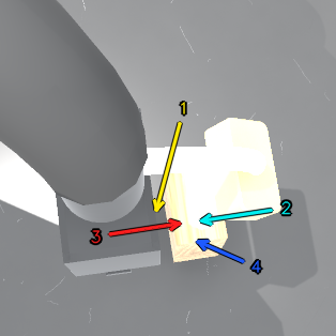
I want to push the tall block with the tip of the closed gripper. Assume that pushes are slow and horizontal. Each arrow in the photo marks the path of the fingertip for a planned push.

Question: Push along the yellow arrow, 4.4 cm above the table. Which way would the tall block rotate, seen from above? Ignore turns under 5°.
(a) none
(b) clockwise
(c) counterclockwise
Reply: c
